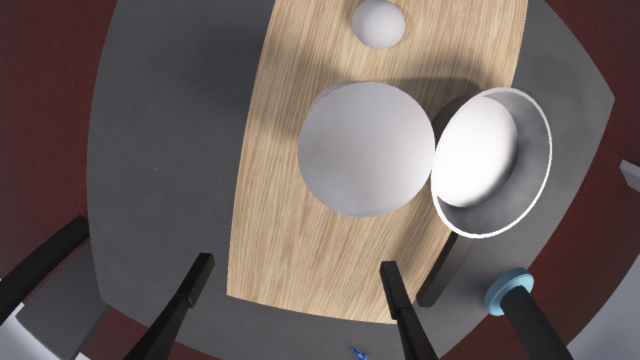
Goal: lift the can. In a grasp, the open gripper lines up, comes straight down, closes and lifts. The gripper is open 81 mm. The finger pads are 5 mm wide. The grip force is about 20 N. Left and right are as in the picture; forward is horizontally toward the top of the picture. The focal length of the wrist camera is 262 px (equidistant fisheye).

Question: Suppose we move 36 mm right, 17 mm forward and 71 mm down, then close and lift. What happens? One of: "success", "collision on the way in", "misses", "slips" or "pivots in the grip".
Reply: slips

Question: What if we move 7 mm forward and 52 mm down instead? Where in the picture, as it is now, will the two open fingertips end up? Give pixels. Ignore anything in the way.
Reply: (240, 200) and (365, 204)

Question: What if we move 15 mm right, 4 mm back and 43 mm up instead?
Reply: (219, 338) and (434, 340)
